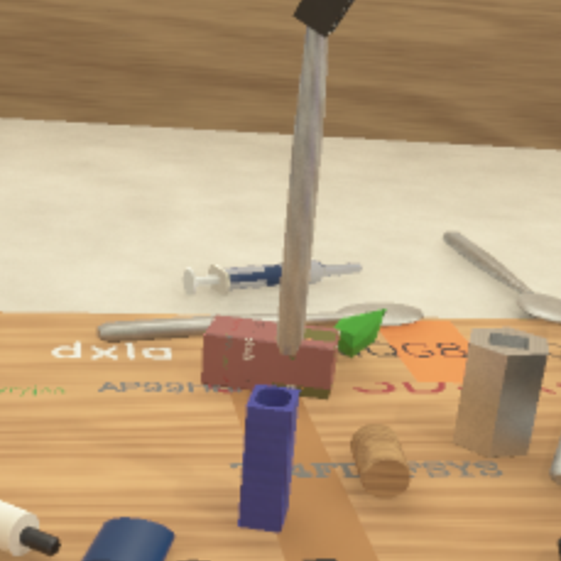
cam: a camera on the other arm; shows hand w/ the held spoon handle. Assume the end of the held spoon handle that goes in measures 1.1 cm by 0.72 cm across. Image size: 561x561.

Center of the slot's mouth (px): (273, 397)
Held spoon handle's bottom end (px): (288, 351)
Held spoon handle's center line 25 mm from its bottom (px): (296, 262)
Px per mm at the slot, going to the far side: 1.4
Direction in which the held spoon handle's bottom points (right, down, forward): [-0.06, 0.89, 0.45]
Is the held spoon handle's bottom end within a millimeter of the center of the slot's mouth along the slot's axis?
No
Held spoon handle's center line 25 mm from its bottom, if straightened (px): (296, 262)
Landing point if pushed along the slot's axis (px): (284, 395)
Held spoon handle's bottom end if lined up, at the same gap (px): (277, 353)
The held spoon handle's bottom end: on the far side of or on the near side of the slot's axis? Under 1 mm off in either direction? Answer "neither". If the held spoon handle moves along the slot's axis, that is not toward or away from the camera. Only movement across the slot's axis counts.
Far side
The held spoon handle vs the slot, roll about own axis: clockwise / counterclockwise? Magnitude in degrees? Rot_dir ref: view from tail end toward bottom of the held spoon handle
Unclear from this view: probably between 10 degrees clockwise and 19 degrees counterclockwise. A closer look or another angle would help.
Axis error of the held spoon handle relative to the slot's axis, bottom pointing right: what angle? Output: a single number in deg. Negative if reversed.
0
